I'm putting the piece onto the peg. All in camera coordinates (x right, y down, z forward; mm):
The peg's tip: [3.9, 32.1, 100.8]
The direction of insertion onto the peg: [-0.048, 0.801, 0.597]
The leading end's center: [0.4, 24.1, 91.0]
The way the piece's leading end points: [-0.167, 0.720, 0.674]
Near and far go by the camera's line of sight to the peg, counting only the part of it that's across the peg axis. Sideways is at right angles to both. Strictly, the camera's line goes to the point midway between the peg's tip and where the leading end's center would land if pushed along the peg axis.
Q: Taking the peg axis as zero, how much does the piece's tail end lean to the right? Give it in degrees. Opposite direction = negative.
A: +8
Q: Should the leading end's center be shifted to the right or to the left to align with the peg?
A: right
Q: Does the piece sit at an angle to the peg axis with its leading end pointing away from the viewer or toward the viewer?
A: away
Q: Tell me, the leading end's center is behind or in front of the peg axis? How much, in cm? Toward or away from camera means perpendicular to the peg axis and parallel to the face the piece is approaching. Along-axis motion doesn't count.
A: 0.35 cm in front
